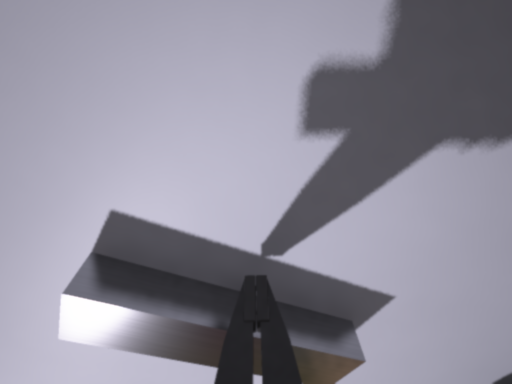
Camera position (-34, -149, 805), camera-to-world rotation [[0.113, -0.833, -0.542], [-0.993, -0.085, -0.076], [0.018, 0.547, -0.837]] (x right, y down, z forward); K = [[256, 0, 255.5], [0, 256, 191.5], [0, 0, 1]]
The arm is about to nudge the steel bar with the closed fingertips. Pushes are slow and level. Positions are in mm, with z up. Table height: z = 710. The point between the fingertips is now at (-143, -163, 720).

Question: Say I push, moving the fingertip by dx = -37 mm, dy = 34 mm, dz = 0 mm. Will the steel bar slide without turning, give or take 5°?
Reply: No
